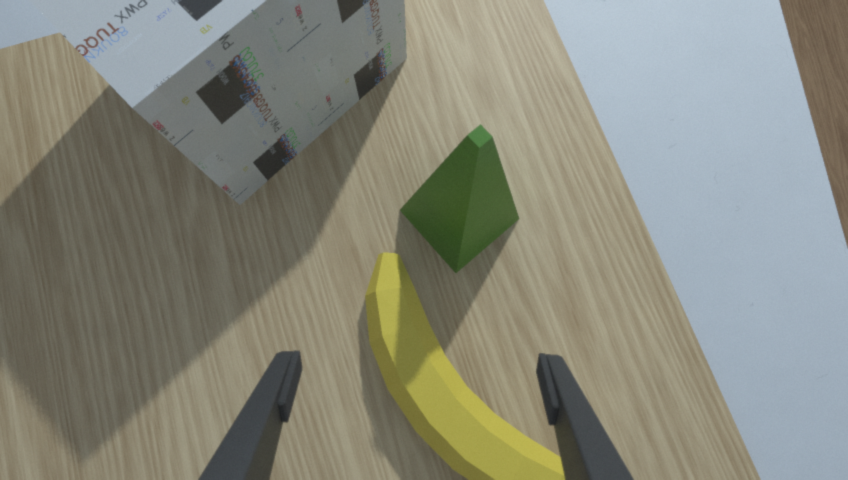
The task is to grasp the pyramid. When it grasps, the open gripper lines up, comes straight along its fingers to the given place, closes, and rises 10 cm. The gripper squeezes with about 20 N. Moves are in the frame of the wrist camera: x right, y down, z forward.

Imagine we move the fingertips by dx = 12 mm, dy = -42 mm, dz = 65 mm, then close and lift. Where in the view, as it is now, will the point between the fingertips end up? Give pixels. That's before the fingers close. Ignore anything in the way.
(450, 219)

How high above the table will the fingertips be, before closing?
40 mm

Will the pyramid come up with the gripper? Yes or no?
No

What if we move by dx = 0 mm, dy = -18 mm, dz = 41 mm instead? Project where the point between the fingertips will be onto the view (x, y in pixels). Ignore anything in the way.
(420, 282)

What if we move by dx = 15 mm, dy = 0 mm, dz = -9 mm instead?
(477, 368)

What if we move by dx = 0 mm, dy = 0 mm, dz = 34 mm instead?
(420, 338)

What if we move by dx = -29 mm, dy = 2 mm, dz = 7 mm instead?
(321, 362)
